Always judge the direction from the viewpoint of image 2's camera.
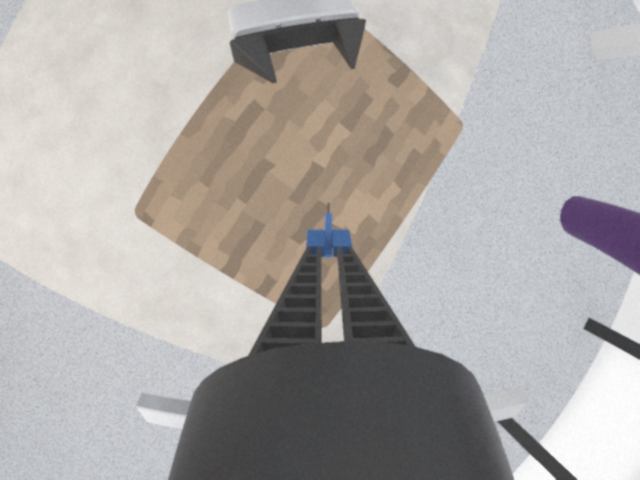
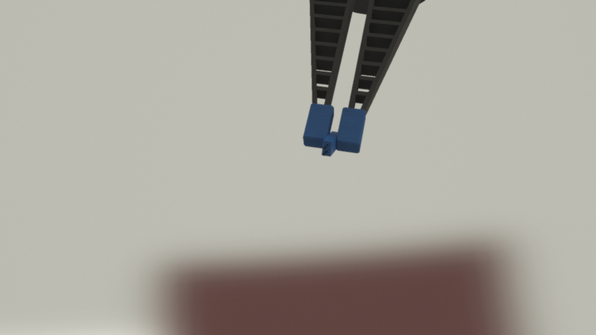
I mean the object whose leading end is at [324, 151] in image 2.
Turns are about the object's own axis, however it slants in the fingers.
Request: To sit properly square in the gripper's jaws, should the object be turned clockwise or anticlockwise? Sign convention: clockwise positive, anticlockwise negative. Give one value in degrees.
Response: -1
